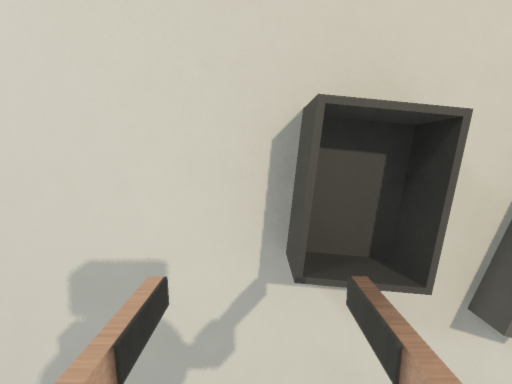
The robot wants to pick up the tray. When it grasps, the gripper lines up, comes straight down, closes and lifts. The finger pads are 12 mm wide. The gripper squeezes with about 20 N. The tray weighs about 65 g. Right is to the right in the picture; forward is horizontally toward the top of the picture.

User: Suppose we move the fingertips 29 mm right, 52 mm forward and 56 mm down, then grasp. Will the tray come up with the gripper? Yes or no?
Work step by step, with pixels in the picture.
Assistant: Open fingertips: (245, 158) and (366, 157)
Their height above the table: 17 mm
Way in: clear.
The fingers overlap it by 23 mm from their tips.
Width at the pads: 4 mm
Once gripped, the pads press on it head-on.
Weight: about 65 g
Center of mass: (359, 193), 41 mm horizontally from the middle of where it's gripped
The pads can hold that.
Answer: Yes

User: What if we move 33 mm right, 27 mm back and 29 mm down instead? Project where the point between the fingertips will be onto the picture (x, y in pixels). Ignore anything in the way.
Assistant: (319, 307)

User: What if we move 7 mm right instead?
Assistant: (274, 290)

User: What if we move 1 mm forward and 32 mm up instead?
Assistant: (257, 349)

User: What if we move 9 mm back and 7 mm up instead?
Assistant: (257, 323)

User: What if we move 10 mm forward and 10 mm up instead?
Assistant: (257, 279)

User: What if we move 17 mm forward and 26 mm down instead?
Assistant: (257, 230)
